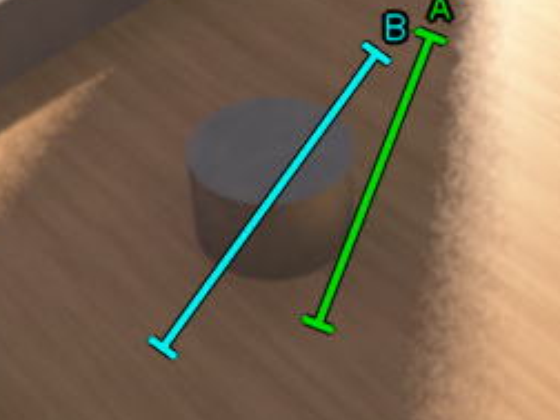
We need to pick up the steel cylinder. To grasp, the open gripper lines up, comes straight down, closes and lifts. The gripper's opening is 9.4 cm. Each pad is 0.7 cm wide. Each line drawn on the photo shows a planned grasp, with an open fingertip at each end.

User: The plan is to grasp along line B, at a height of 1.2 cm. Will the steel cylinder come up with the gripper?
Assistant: Yes.
